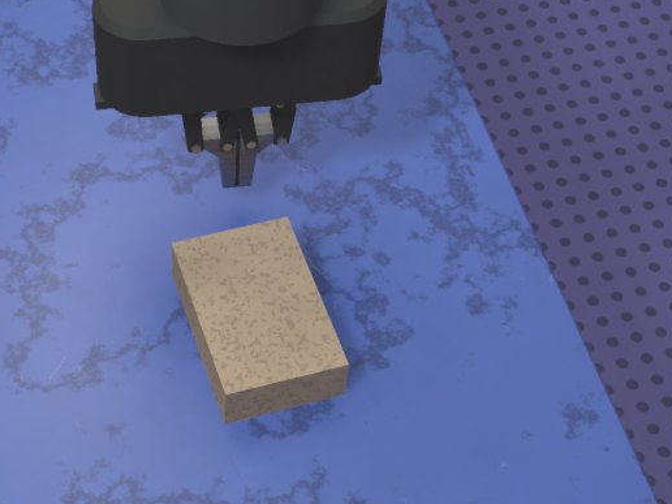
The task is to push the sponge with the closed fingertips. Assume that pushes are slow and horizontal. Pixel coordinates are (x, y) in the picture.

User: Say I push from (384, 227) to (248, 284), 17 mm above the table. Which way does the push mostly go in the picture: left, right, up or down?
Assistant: left

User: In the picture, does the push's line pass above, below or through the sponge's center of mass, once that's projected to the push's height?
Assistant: Above it

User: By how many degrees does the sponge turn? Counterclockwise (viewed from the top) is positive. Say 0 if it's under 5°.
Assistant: 28
